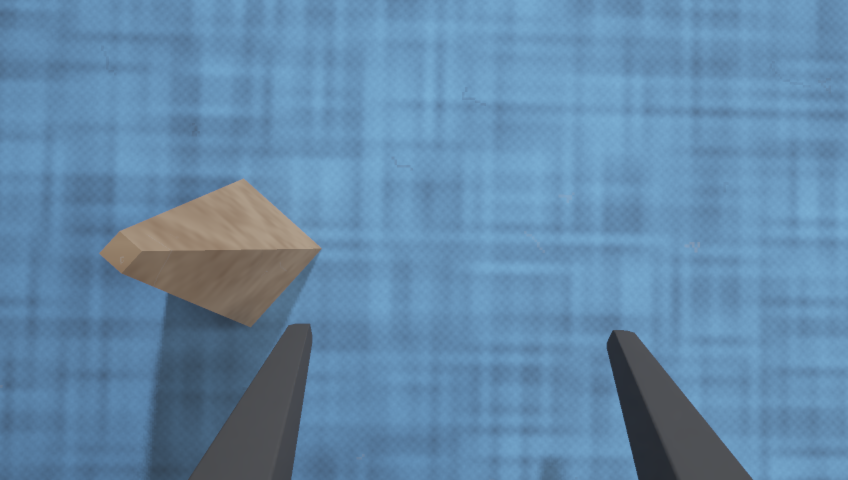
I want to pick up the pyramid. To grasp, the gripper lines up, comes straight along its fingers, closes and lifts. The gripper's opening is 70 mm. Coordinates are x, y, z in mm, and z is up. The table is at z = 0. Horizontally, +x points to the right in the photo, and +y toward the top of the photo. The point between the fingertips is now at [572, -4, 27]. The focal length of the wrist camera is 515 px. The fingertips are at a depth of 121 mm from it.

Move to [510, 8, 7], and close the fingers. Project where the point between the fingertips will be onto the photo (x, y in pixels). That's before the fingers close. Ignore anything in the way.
[226, 278]

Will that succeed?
No.

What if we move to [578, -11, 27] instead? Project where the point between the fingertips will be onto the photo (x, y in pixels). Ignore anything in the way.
[487, 365]

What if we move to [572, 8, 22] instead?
[459, 282]
